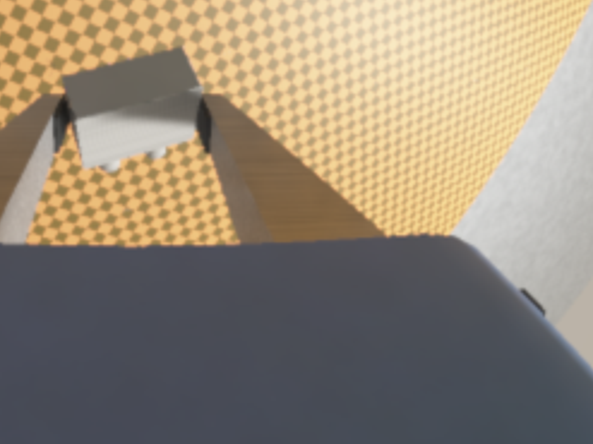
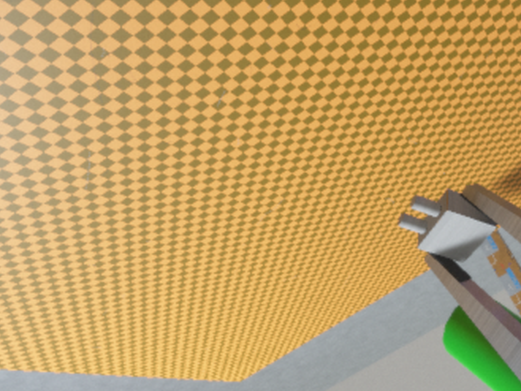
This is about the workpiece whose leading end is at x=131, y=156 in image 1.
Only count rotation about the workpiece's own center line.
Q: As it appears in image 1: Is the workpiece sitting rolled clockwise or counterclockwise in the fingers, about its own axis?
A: Counterclockwise
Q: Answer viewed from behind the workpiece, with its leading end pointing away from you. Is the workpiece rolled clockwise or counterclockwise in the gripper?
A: Counterclockwise
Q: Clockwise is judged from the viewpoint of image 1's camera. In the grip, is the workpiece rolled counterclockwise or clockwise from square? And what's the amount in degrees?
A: Counterclockwise, 18 deg
